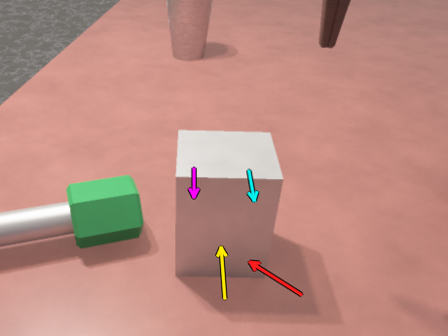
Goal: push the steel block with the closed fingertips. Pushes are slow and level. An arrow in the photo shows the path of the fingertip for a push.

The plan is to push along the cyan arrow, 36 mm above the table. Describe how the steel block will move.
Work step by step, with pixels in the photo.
The push goes from (249, 170) to (254, 200).
In the photo, it goes mostly down.
The center of mass is at (222, 204). Projected to the push's height, it's at (221, 211).
The push's line passes right of the center of mass.
Pushing down, right of the center of mass, turns it clockwise.
Answer: It slides, and turns clockwise by about 20° (seen from above).
